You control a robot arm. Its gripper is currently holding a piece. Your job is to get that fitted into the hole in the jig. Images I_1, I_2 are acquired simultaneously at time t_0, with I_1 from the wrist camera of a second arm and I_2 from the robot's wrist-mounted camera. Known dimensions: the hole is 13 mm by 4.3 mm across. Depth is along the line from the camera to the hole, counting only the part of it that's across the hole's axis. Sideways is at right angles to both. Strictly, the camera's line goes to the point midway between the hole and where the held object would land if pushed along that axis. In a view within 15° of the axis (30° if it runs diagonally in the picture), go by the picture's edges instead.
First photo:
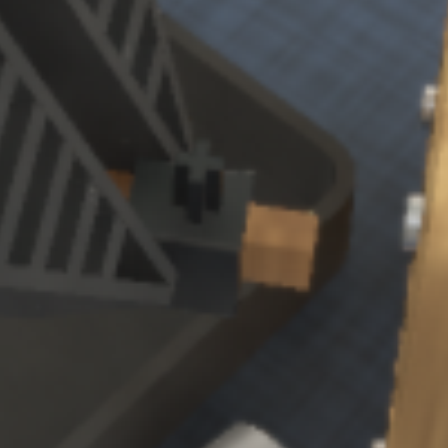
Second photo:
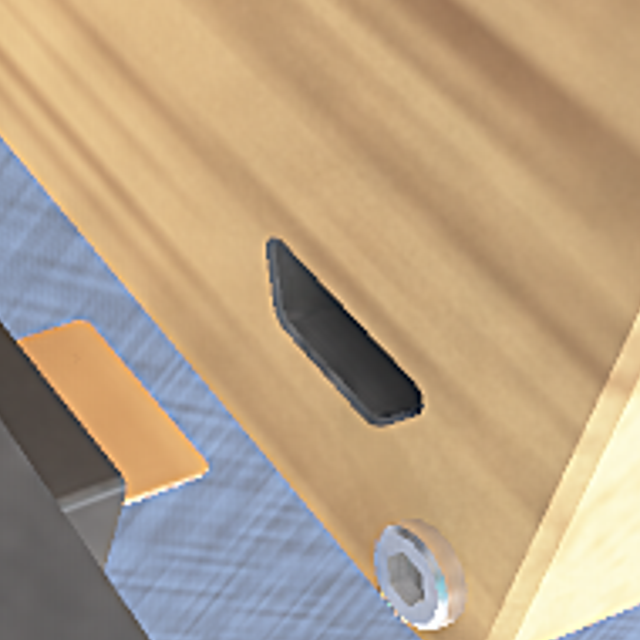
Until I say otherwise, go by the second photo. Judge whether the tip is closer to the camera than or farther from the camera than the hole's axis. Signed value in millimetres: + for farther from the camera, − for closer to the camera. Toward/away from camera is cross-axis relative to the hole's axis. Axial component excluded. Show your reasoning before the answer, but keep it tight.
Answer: The second photo: tip at (140, 410), hole at (334, 341)
The first photo: tip at (312, 257), hole at (419, 225)
Let g be the gap along the axis, d the offset away from the second photo's camera, and s the offset downward in the second photo
s ≈ 0.4 mm
In the second photo it looks 11.5 mm out along the axis: 0.8 g + 0.6 d = 11.5
In the first photo it looks 5.1 mm across the axis (down is positive): 1.0 d + 0.05 s = 5.1
Solving: g = 10.6 mm, d = 5.1 mm
Final answer: 5.1

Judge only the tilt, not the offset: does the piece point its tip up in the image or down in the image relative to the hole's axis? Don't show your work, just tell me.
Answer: up
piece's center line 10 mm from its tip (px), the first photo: (219, 243)
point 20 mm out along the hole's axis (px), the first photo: (232, 197)
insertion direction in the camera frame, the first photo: [0.98, 0.14, -0.16]
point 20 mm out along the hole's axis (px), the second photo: (39, 433)
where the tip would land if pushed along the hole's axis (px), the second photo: (287, 364)
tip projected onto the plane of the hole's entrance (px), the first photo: (412, 273)
